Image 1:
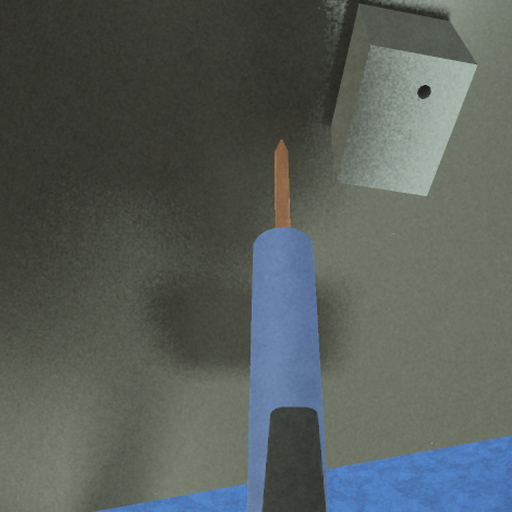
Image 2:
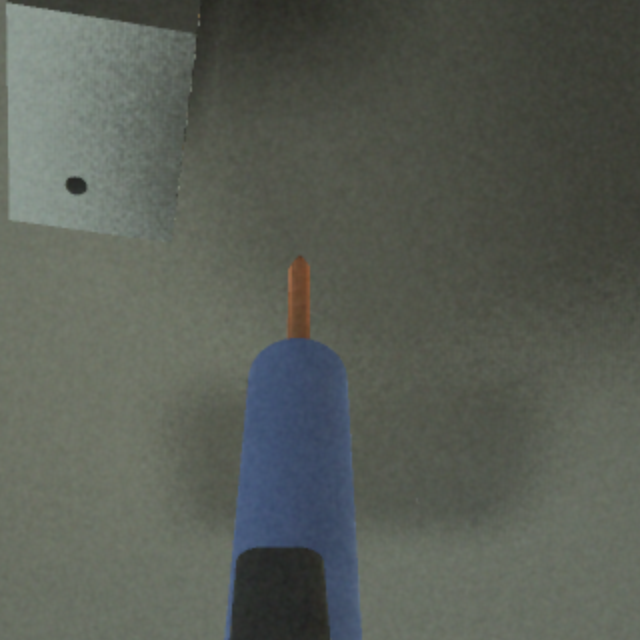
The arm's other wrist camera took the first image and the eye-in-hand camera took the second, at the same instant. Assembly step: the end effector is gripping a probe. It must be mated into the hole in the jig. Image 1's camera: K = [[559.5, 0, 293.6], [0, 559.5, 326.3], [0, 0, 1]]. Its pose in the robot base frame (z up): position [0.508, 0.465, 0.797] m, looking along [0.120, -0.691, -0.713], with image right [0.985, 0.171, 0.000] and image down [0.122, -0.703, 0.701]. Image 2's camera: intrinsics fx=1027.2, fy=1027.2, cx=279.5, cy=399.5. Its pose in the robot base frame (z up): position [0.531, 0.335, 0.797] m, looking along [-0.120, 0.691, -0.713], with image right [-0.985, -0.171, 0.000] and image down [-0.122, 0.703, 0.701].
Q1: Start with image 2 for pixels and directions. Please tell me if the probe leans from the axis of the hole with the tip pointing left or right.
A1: Right

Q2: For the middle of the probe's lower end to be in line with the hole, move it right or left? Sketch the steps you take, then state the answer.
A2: Tip at (300, 256), hole at (76, 185)
Gap along the axis ≈ 19.4 mm
Pushed straight in, it lands at (298, 174)
Its miss has a component of 219.1 px right
Scale that way ≈ 7.03 px/mm
Offset = 219.1 / 7.03 = 31.2 mm
Answer: Left

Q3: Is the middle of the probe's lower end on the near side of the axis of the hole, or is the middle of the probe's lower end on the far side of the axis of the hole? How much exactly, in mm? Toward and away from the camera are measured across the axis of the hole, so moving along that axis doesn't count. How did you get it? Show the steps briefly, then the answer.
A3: Image 2: tip at (300, 256), hole at (76, 185)
Image 1: tip at (281, 140), hole at (424, 92)
Let g be the gap along the axis, d the offset away from image 2's camera, and s the offset to the right in image 2
s ≈ 31.2 mm
In image 2 it looks 0.5 mm out along the axis: 0.56 g + 0.81 d - 0.15 s = 0.5
In image 1 it looks -4.8 mm out along the axis: 0.42 g - 0.7 d - 0.58 s = -4.8
Solving: g = 19.7 mm, d = -7.2 mm
Answer: 7.2 mm to the near side

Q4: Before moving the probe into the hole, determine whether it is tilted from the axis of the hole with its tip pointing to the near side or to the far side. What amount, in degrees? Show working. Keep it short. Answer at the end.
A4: Tip at (300, 256)
50 mm back along its center line: (295, 504)
If it were straight, that would be at (307, 574)
The difference has a component of 62.2 px to the near side
At about 6.94 px/mm, that's 62.2 / 6.94 = 9.0 mm
Its rear end leans asin(9.0 / 50) = 10° that way, so its tip points to the far side
Answer: 10° to the far side

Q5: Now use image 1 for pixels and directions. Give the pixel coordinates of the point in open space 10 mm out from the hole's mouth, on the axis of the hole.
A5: (432, 110)

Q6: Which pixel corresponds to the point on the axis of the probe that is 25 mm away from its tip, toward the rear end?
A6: (282, 229)

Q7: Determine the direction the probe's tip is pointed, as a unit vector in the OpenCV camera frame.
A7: [-0.02, -0.82, 0.57]

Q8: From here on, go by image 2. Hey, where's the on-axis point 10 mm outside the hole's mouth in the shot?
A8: (65, 226)

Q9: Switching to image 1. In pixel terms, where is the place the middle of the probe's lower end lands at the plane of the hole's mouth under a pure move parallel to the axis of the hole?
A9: (282, 100)
